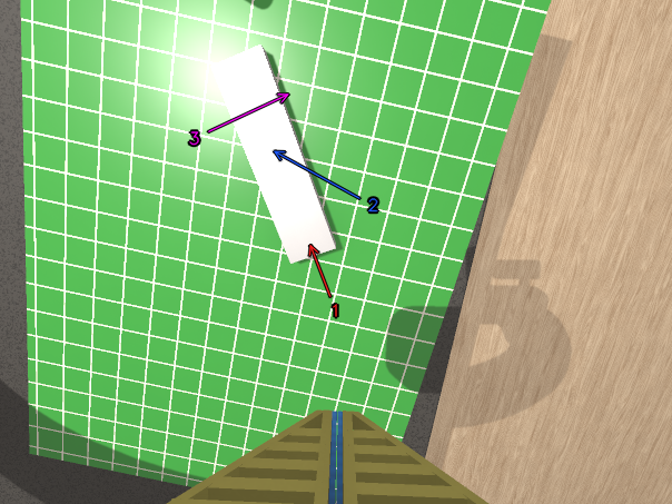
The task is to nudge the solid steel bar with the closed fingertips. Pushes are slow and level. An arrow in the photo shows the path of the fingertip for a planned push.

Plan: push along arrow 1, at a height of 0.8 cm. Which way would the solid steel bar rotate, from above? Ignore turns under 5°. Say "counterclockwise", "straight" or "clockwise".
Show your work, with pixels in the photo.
The push goes from [330, 296] to [310, 245].
In the photo, it goes mostly up.
The center of mass is at [278, 162].
The push's line passes through the center of mass.
Pushing up, through the center of mass, slides it with almost no turn.
Answer: straight
